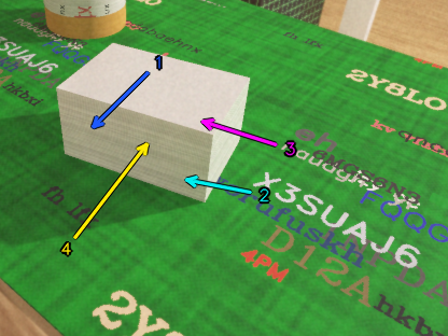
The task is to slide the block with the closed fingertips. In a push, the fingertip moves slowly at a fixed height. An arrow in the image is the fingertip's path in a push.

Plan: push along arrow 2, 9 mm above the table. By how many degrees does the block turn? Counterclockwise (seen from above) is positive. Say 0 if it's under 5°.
-19
